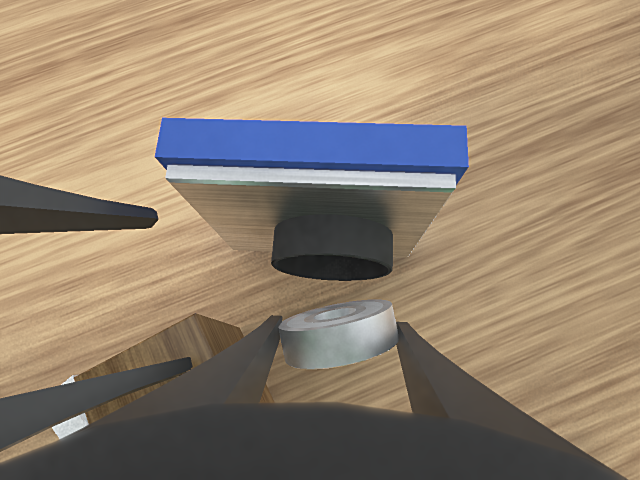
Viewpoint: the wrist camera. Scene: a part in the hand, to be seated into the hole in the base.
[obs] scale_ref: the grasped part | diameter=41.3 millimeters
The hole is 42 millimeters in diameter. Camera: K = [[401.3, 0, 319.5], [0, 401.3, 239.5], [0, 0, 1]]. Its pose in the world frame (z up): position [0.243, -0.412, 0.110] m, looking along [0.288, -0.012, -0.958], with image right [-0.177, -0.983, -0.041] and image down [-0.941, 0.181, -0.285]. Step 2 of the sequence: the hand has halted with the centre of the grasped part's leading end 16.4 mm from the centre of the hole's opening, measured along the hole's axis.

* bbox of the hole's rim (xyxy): [275, 255, 388, 280]

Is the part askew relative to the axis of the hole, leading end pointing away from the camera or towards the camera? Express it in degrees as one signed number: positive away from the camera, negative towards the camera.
-17

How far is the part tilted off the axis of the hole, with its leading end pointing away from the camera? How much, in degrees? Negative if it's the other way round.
-17

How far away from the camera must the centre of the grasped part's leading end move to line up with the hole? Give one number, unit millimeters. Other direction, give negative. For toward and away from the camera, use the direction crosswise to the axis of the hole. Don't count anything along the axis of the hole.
1.2
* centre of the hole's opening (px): [331, 269]
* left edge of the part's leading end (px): [278, 324]
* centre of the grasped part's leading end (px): [334, 313]

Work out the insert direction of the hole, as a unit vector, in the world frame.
[0.97, -0.23, 0.00]
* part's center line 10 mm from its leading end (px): [340, 341]
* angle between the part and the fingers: 82°

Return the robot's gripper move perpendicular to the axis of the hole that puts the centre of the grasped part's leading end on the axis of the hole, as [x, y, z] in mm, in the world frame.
[0.5, 1.9, -1.2]
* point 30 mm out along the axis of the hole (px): [327, 352]
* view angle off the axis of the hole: 78°

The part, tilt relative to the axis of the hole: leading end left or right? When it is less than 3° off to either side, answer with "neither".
left

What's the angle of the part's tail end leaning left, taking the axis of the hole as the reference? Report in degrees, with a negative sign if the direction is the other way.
-14

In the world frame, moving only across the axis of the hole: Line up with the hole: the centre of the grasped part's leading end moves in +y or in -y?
+y
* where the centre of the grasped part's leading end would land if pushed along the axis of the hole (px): [336, 268]
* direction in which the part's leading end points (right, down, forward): [-0.20, -0.98, 0.00]
